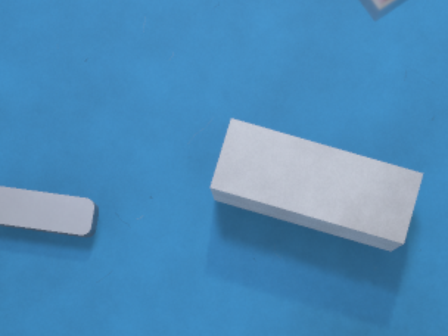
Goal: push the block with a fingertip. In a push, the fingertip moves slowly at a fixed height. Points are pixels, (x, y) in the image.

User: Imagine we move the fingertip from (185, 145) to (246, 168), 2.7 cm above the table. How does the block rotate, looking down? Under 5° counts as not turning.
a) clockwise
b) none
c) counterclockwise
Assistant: b
